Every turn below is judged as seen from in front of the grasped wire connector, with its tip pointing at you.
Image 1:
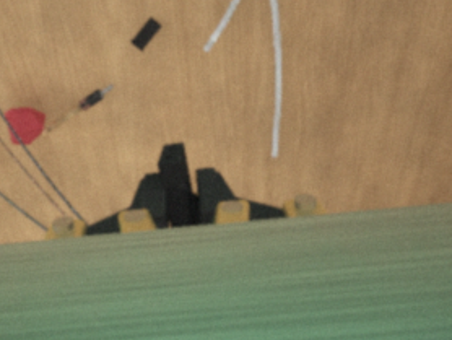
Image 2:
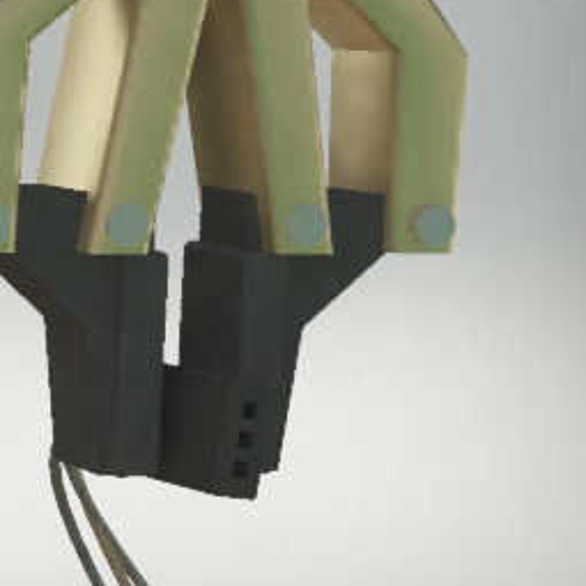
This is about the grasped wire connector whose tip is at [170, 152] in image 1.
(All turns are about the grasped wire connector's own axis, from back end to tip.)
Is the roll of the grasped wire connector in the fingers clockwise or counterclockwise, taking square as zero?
Clockwise
